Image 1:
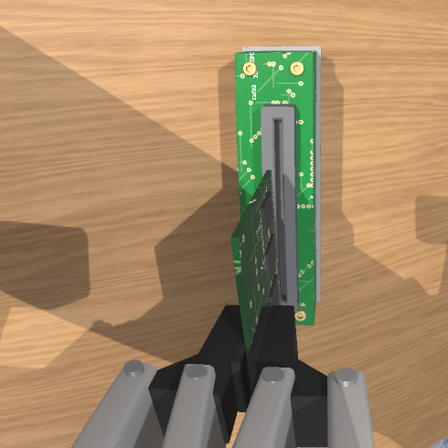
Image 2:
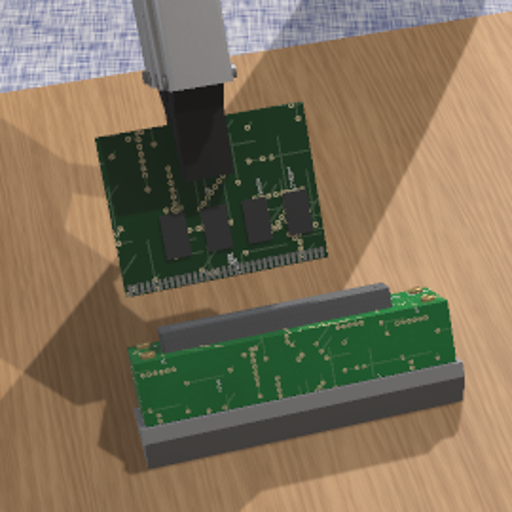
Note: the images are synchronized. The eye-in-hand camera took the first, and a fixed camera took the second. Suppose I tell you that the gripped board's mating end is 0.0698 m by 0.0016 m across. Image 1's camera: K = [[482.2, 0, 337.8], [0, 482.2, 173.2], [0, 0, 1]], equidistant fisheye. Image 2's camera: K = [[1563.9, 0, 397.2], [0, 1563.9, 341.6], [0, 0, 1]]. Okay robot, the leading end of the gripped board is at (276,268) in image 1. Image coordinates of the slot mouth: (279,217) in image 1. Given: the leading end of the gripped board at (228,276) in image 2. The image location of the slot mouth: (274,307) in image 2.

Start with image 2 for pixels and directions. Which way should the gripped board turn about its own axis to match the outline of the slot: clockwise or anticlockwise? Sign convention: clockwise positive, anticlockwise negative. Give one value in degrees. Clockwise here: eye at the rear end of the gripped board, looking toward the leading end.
+2
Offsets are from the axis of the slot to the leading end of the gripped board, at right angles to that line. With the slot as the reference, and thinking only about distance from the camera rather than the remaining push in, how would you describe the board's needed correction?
Further from the camera
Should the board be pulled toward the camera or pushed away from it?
pushed
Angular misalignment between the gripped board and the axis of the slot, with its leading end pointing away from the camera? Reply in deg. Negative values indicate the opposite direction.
0
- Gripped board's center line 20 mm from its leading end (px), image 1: (268,298)
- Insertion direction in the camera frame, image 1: [0.00, -0.28, 0.96]
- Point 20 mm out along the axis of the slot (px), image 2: (264,250)
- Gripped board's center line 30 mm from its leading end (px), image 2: (212,189)
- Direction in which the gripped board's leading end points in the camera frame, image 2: [0.15, 0.96, 0.24]
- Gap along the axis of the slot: 13.3 mm
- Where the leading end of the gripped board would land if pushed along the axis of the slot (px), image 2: (235,315)
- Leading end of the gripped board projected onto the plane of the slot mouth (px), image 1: (280,251)
